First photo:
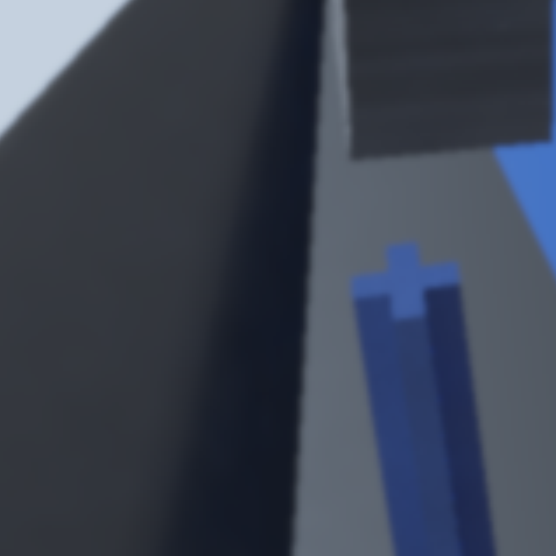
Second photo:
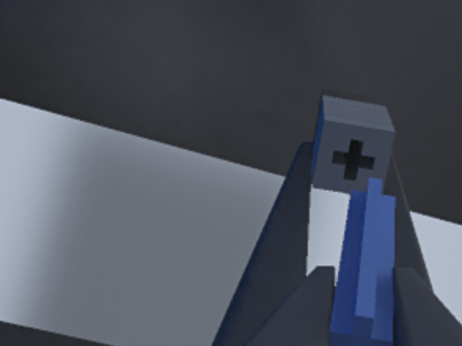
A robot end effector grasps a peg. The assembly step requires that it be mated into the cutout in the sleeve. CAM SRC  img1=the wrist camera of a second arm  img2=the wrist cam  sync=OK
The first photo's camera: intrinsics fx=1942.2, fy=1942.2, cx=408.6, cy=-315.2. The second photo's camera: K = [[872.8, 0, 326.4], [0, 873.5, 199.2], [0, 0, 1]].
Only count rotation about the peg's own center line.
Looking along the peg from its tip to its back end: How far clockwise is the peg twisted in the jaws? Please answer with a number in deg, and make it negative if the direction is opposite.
-9
